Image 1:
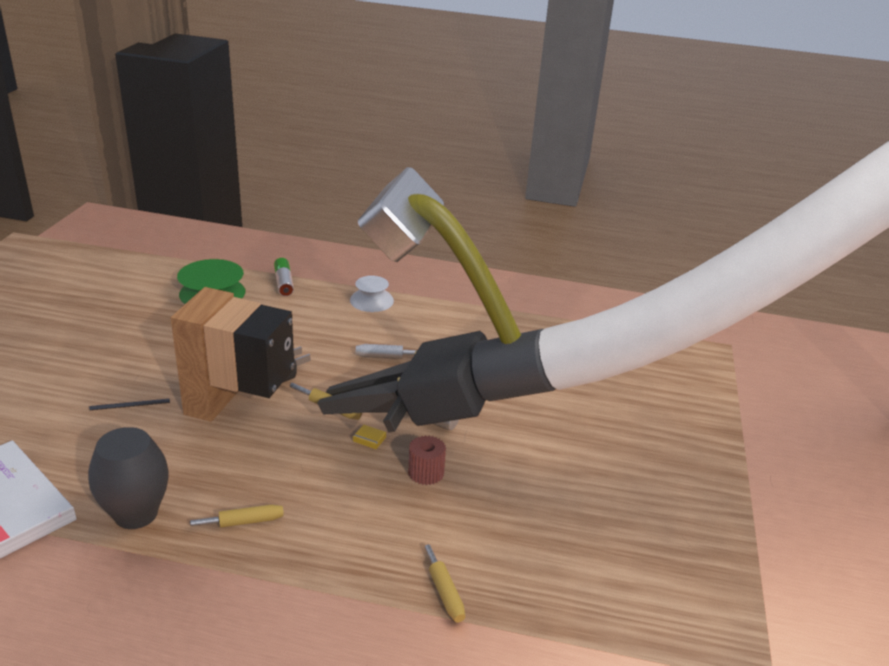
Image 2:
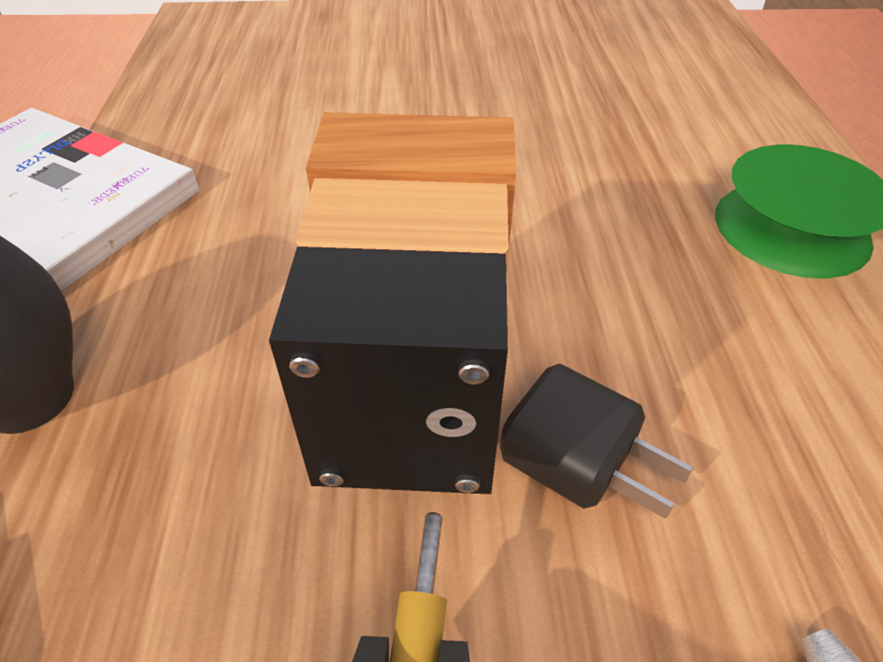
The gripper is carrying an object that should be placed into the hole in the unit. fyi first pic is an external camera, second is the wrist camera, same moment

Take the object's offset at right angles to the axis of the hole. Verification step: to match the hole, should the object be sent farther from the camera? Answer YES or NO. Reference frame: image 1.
NO
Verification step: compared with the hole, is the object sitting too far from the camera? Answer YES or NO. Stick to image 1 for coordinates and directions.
YES
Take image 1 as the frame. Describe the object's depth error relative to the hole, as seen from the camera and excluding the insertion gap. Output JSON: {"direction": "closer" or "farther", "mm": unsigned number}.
{"direction": "farther", "mm": 18}
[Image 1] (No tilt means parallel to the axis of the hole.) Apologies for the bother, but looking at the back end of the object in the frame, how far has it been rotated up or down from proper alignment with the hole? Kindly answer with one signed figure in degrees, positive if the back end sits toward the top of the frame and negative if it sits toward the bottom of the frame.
-10°
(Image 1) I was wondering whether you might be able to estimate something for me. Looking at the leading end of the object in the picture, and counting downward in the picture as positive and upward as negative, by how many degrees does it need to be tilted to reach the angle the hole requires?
+10°
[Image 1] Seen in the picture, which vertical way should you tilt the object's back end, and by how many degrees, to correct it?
Up, 10°
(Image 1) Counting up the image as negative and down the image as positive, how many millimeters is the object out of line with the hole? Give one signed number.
+28 mm
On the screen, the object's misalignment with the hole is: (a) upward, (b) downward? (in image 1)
(b) downward
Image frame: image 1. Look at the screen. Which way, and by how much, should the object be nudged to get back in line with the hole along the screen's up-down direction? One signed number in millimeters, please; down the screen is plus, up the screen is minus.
-28 mm
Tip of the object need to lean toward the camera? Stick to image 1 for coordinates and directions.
No
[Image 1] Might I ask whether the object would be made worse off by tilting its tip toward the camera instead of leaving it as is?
Yes
